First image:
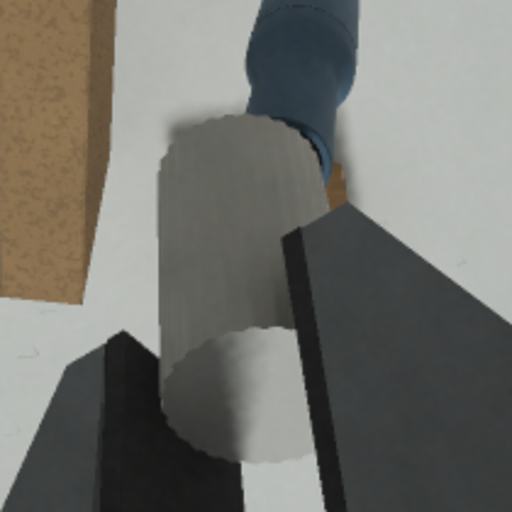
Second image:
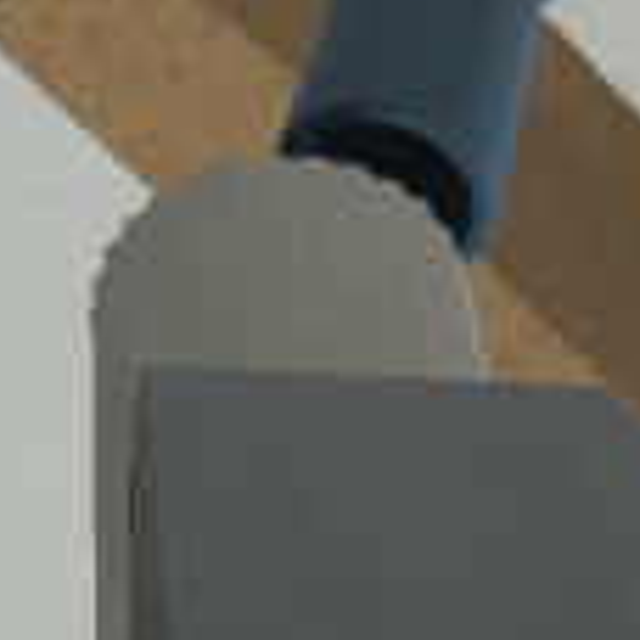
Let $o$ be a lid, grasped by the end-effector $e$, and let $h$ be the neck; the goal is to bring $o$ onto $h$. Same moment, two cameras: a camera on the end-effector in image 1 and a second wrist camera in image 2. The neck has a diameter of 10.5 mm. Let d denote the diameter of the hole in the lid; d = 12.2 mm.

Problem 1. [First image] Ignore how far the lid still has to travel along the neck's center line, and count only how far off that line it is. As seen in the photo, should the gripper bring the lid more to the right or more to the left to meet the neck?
It should bring it more to the right.

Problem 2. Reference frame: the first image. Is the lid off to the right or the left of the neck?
It's off to the left.

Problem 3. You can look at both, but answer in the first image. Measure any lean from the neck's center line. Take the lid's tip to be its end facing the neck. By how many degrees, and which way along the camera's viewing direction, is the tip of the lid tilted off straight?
11° toward the camera

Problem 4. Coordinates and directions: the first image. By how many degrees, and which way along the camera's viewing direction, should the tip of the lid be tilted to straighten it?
11° away from the camera

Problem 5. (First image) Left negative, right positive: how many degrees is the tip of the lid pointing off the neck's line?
-15°
